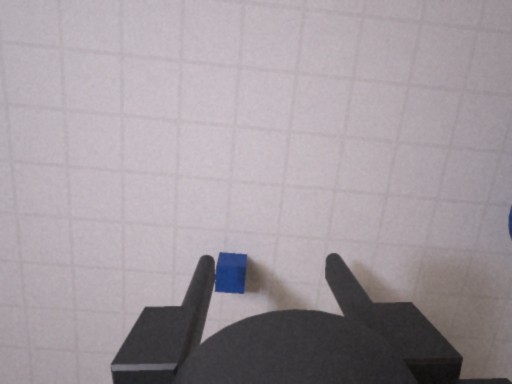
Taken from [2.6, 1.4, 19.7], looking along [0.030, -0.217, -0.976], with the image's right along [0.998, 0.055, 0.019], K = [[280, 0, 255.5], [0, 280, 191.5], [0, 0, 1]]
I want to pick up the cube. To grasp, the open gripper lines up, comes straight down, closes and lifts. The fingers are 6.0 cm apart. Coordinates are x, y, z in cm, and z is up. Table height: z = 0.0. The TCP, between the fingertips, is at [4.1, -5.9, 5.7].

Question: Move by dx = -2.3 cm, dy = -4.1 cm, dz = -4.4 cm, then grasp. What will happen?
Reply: It's held firmly, and lifts cleanly.

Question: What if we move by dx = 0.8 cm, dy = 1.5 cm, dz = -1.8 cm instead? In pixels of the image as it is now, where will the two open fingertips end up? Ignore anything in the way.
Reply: [233, 232] and [333, 231]

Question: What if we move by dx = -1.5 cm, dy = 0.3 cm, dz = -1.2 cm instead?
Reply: [192, 252] and [295, 251]

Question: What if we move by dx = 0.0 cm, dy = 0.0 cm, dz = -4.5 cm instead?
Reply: [223, 237] and [308, 236]

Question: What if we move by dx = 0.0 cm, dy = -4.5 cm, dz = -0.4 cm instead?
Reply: [213, 336] and [314, 334]

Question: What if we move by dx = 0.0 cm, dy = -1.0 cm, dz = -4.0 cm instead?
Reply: [222, 254] and [308, 252]
